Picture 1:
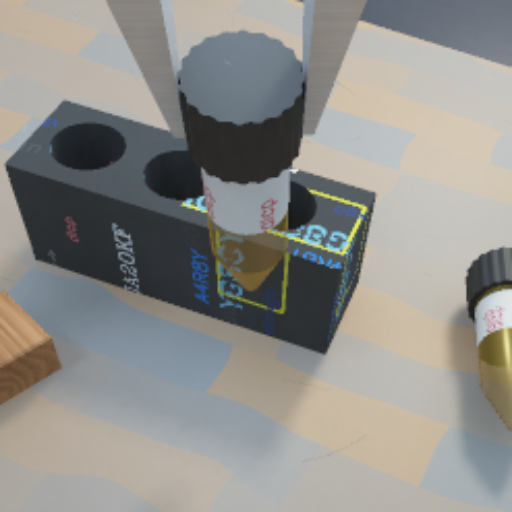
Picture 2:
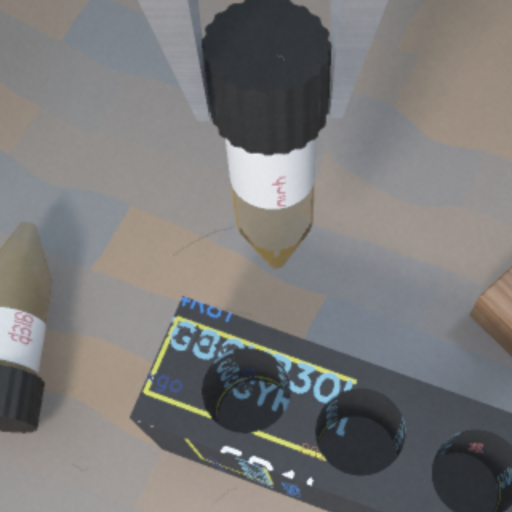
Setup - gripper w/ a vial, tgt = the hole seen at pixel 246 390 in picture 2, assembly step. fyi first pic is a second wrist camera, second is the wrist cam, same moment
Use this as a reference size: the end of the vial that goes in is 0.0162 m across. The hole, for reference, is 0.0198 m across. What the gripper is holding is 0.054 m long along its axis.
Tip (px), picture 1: (250, 283)
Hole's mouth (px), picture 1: (278, 204)
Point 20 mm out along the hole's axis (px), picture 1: (282, 131)
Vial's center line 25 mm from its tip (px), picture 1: (247, 206)
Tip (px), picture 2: (276, 261)
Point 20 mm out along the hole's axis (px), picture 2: (234, 359)
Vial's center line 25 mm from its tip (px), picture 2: (272, 180)
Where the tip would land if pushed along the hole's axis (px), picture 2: (276, 264)
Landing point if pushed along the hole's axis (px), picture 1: (250, 288)

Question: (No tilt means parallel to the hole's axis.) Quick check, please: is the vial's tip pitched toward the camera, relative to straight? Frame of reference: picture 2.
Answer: Yes

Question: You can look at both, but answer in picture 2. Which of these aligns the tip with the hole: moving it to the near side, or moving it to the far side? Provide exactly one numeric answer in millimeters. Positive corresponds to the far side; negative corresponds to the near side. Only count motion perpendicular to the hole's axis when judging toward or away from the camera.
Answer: -27.6

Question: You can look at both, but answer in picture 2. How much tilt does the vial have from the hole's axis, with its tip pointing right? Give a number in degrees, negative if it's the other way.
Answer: -4

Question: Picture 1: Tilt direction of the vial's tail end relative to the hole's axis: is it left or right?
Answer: Left

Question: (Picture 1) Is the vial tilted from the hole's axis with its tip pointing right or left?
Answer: Right

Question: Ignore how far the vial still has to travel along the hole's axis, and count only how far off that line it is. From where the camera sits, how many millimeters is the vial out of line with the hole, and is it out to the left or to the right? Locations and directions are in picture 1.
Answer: 5.9 mm, to the left

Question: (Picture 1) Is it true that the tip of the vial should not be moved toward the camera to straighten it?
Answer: No

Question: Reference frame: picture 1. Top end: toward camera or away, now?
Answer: toward
